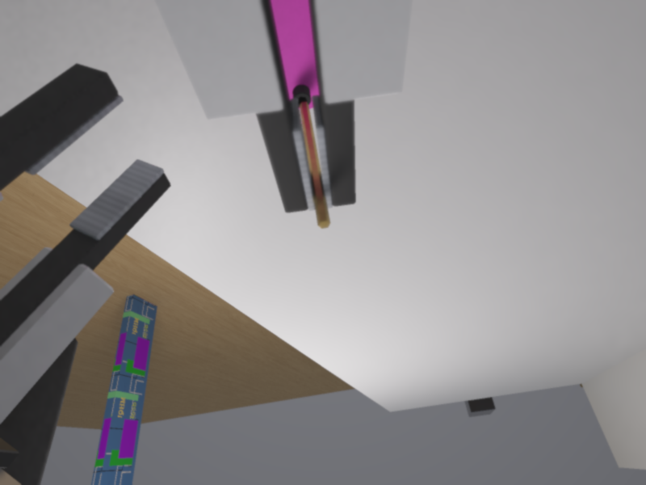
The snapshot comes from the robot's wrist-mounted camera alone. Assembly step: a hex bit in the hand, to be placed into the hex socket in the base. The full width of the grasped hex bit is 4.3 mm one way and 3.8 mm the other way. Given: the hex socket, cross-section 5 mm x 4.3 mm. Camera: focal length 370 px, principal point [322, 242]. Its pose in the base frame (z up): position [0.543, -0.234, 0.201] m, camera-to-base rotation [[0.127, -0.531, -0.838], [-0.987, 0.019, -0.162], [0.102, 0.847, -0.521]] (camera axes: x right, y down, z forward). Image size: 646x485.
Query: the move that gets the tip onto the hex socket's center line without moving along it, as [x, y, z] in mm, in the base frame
[0.0, 0.6, 0.0]

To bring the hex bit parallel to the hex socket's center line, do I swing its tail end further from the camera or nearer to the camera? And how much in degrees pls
9 deg further

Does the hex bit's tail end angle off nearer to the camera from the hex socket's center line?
yes

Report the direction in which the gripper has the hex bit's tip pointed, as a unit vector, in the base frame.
[-0.16, 0.00, -0.99]

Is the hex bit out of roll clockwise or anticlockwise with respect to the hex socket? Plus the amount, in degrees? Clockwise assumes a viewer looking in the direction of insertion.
Hard to tell from this view: somewhere between 12 deg clockwise and 17 deg anticlockwise. A closer look or another angle would help.

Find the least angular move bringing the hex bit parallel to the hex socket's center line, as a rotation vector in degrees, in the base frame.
[0, -9, 0]

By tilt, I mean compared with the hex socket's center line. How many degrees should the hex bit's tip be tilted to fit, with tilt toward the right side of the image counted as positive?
2°

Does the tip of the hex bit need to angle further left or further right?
Further right

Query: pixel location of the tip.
[304, 105]

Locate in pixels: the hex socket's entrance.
[302, 100]

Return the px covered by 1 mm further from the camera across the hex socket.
1.8

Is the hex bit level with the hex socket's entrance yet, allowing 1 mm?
no

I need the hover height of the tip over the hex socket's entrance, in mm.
3.5

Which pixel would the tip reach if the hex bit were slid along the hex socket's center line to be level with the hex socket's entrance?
[303, 100]
